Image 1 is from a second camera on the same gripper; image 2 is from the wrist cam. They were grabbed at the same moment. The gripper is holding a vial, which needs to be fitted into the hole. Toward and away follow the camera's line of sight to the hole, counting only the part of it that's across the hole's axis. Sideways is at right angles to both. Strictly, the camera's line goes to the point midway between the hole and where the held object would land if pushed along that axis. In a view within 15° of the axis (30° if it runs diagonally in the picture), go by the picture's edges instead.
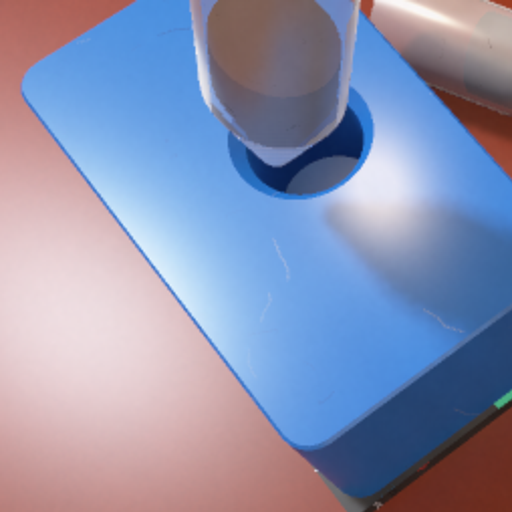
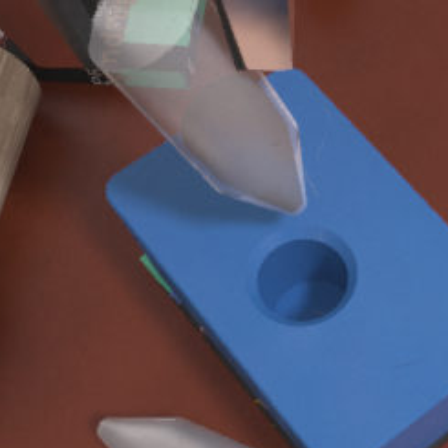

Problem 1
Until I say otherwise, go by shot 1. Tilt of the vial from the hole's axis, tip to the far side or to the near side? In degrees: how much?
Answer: 11° to the far side
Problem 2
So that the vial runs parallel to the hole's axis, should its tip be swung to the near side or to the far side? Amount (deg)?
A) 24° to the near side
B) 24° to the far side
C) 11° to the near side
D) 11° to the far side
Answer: C
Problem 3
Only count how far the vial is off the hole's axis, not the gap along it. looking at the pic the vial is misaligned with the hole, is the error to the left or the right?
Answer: to the left
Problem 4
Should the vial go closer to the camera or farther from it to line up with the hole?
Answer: Farther
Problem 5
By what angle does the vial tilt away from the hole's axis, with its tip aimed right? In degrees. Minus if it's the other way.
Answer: -16
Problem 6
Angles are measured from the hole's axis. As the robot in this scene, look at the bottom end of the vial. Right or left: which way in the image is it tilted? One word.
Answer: left
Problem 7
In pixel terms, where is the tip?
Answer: [274, 152]
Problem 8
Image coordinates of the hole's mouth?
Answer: [300, 134]
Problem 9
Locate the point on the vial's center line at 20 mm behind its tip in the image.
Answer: [275, 63]
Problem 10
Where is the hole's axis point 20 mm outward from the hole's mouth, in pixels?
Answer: [254, 43]
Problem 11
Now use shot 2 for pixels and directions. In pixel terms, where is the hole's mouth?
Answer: [301, 274]
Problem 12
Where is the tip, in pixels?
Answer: [295, 205]
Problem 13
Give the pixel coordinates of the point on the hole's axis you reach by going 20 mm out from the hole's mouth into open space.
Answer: [283, 215]
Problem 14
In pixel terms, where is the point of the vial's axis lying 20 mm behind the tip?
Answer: [237, 133]
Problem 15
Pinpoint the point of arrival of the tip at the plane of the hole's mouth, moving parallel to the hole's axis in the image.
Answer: [303, 233]
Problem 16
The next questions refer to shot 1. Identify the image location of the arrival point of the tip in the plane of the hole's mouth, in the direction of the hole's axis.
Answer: [295, 188]
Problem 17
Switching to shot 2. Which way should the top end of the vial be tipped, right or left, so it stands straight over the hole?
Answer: It should be tipped right.
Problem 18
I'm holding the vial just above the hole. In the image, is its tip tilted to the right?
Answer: Yes
